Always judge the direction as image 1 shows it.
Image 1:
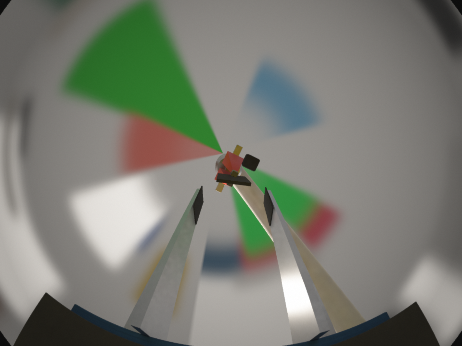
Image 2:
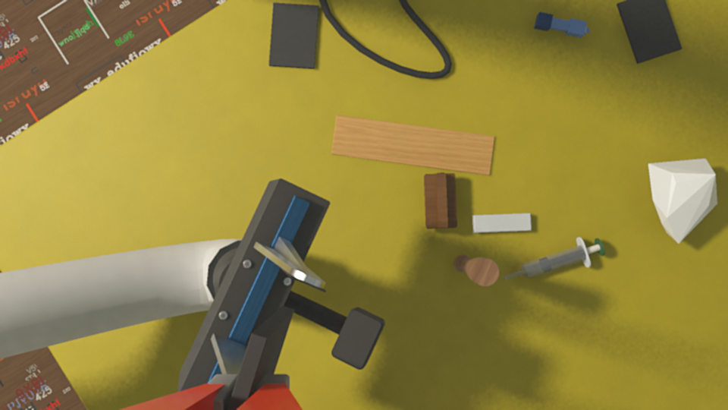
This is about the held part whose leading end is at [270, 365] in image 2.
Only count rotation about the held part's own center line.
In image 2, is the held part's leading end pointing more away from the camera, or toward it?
Away

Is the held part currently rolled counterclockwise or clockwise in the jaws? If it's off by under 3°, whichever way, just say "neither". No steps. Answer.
Counterclockwise

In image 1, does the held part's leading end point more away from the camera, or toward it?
Toward

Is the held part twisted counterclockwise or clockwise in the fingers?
Counterclockwise
